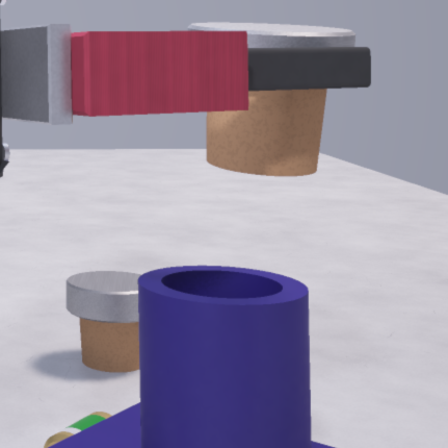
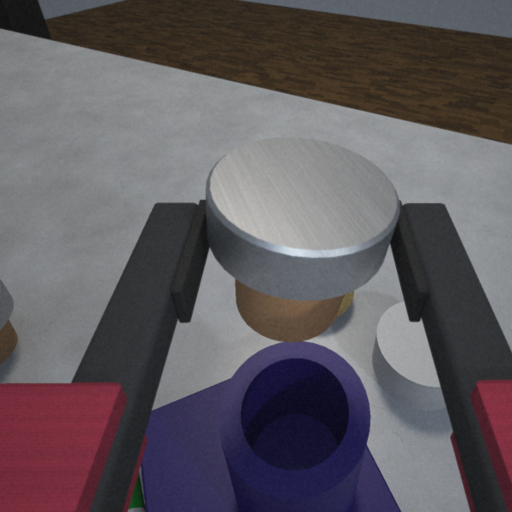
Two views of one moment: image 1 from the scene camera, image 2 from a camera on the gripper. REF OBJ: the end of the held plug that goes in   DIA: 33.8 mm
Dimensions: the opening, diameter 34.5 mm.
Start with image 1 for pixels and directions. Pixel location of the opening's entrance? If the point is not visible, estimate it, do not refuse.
x=220, y=283
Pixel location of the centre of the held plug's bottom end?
x=260, y=164
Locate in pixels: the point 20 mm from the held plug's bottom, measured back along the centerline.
x=264, y=100
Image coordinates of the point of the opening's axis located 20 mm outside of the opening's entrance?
x=219, y=216
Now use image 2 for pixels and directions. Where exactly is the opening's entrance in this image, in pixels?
x=295, y=408
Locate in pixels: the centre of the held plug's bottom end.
x=288, y=295
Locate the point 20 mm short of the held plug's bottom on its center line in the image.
x=295, y=248
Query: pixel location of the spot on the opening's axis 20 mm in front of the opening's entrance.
x=294, y=375
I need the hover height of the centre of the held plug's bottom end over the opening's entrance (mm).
34
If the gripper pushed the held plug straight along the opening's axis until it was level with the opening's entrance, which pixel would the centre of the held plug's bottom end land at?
x=289, y=358
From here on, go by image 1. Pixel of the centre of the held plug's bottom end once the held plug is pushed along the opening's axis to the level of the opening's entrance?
x=262, y=276
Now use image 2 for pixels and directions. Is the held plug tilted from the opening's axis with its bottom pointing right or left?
left
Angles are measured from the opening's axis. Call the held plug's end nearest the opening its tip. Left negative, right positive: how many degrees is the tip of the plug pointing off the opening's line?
-6°
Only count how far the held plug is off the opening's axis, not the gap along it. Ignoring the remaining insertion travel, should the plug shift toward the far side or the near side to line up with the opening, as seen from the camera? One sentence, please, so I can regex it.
It should shift toward the near side.
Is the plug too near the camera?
No
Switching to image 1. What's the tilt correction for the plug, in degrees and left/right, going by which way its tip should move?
4° right
